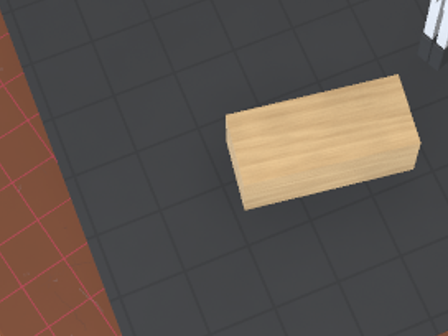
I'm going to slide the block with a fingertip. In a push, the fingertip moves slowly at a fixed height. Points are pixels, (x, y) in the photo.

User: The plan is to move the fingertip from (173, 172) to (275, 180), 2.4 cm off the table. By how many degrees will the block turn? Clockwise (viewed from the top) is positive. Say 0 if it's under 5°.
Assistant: -17
